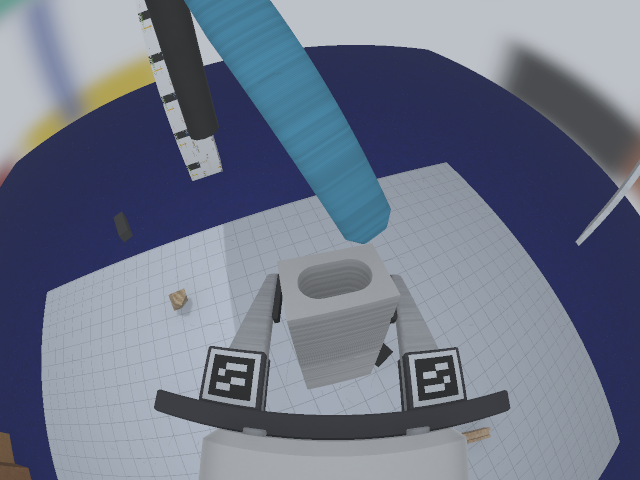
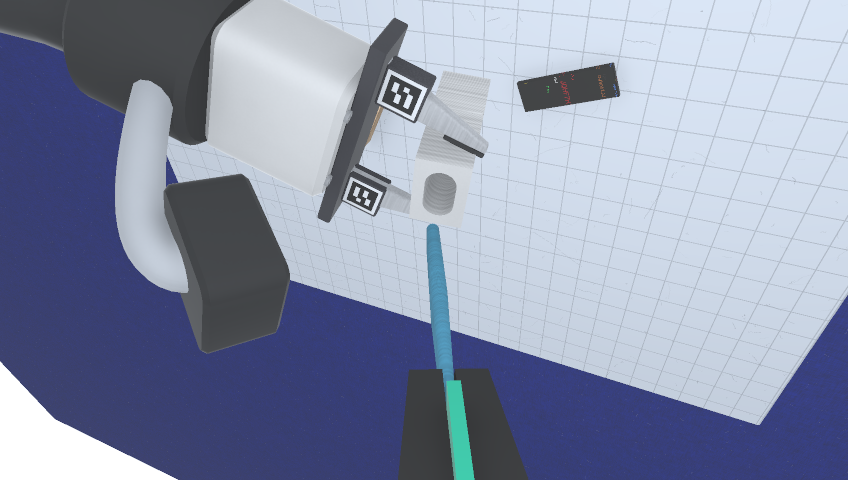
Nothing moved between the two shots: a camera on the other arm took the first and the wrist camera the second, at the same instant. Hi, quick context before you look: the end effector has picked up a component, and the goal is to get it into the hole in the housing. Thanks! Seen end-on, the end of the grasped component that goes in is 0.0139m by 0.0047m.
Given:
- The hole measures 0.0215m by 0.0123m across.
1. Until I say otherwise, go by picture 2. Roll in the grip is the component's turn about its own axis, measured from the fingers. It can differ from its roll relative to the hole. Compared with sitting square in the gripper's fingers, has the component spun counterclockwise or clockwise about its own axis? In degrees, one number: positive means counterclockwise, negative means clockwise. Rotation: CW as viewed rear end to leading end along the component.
0
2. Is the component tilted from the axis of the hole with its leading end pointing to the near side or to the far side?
far side
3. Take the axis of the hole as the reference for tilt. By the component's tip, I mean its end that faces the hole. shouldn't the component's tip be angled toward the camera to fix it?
yes
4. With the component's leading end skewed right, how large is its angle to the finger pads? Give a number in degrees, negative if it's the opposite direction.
0
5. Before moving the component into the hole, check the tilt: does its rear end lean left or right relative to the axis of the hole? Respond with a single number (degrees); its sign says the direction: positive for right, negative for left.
6
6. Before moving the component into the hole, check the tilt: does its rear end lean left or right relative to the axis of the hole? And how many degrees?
6° right
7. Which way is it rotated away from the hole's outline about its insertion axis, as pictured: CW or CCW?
CCW
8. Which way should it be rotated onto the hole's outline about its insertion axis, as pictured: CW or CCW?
CW
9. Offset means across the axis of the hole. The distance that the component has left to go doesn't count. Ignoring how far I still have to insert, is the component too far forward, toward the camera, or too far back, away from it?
It's too far back.
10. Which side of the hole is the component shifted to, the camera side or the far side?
The far side, 10.3 mm.
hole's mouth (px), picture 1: [335, 277]
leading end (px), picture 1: [373, 233]
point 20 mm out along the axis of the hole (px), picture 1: [335, 220]
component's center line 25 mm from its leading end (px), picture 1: [326, 150]
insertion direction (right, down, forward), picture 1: [0.04, 0.76, 0.65]
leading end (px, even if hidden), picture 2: [432, 237]
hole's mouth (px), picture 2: [439, 194]
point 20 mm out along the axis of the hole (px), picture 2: [430, 230]
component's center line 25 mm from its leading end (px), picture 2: [434, 262]
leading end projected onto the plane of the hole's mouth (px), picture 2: [438, 214]
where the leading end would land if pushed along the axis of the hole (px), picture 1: [368, 268]
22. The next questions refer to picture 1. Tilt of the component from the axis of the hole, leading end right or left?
right
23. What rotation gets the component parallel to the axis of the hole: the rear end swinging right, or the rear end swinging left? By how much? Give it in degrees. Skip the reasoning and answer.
28° right
